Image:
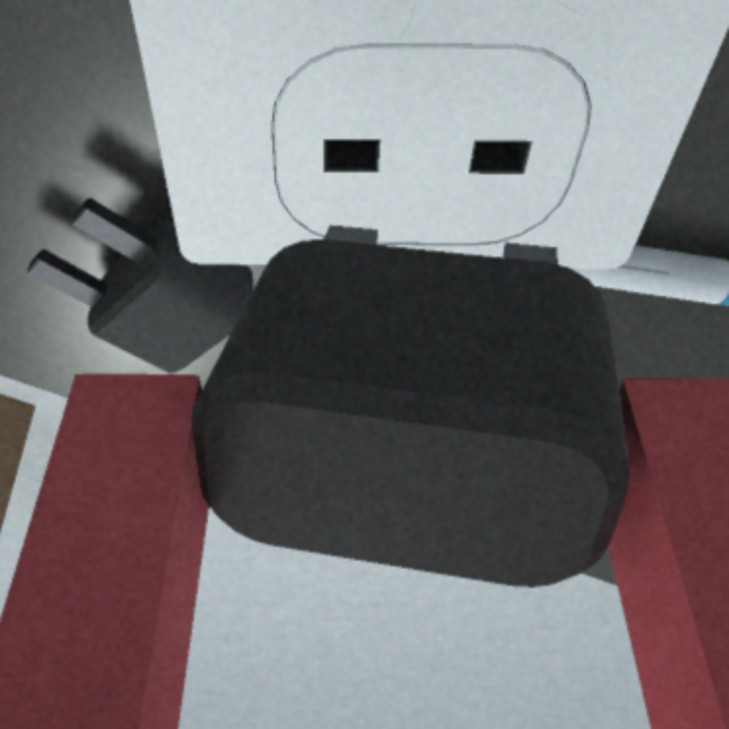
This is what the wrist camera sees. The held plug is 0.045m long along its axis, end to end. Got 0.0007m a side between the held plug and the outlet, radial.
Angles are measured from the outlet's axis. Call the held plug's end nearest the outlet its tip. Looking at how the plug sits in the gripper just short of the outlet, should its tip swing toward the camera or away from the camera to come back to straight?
Its tip should swing 18° toward the camera.
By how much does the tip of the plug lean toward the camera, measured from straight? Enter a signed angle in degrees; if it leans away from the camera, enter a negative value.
-18°
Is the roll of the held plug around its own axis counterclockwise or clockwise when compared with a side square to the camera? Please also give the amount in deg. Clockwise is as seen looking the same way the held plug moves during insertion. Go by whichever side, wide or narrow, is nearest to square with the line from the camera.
counterclockwise, 3 degrees
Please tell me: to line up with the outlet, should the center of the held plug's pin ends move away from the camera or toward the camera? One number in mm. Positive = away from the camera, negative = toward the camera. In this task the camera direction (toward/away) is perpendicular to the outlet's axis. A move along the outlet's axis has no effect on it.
5.0
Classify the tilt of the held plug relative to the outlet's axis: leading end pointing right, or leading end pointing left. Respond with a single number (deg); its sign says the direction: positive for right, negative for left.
7
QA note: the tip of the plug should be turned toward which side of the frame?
Left
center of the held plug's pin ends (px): [439, 248]
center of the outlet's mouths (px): [425, 156]
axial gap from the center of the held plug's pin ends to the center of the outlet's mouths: 24.1 mm
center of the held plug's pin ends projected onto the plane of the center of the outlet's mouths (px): [429, 128]
